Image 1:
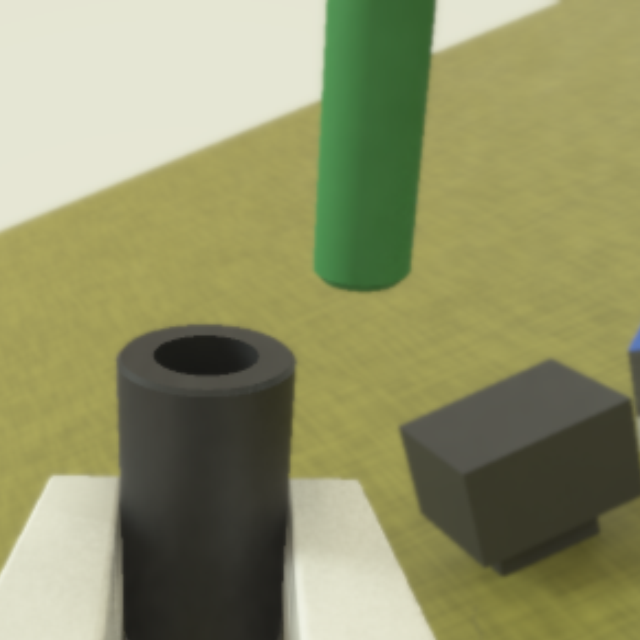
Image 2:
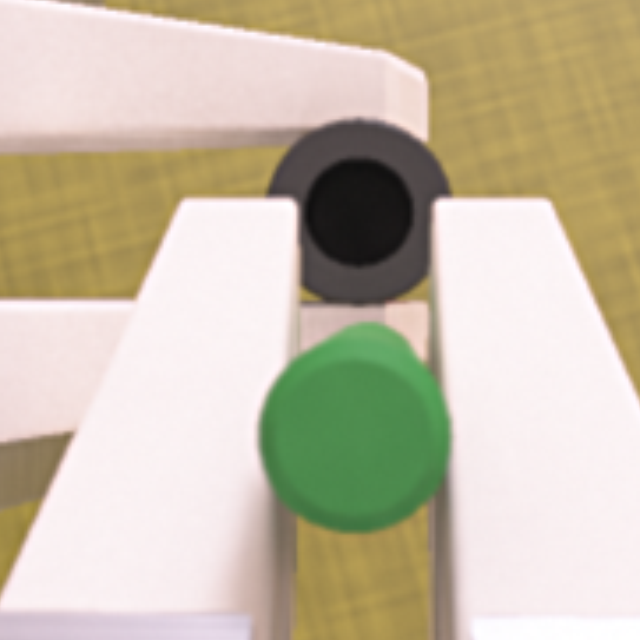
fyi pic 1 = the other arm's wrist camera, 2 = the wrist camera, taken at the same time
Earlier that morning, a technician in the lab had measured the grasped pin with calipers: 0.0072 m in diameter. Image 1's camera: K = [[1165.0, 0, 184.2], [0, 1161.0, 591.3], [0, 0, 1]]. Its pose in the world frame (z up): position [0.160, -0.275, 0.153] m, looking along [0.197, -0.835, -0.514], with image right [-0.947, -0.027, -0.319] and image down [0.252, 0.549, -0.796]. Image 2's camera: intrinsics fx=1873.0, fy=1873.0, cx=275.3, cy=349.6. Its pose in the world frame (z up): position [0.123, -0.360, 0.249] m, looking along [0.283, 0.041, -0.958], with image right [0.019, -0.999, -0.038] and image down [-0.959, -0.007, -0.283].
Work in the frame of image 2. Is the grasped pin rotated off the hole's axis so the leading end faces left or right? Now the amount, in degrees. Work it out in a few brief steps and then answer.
Leading end at (368, 372)
50 mm back along its center line: (359, 414)
If it were straight, that would be at (370, 433)
The difference has a component of 11.8 px left
At about 23.0 px/mm, that's 11.8 / 23.0 = 0.5 mm
Its back end leans asin(0.5 / 50) = 1° that way, so its leading end points right
Answer: 1° right
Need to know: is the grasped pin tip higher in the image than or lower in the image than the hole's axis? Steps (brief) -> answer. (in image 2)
Leading end at (368, 372), hole at (358, 212)
Gap along the axis ≈ 5.8 mm
Pushed straight in, it lands at (368, 368)
Its miss has a component of 155.9 px down in the image
Scale that way ≈ 13.67 px/mm
Offset = 155.9 / 13.67 = 11.4 mm
Answer: lower
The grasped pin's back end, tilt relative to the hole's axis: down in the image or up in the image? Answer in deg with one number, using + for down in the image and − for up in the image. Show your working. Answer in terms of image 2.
Leading end at (368, 372)
50 mm back along its center line: (359, 414)
If it were straight, that would be at (370, 433)
The difference has a component of 19.3 px up in the image
At about 22.92 px/mm, that's 19.3 / 22.92 = 0.8 mm
Its back end leans asin(0.8 / 50) = 1° that way, so its leading end points down in the image
Answer: -1
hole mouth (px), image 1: (206, 354)
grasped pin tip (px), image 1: (360, 279)
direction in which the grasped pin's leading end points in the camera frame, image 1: [0.01, 0.83, 0.56]
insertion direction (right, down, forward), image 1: [0.00, 0.83, 0.55]
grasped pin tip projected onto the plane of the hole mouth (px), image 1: (354, 353)
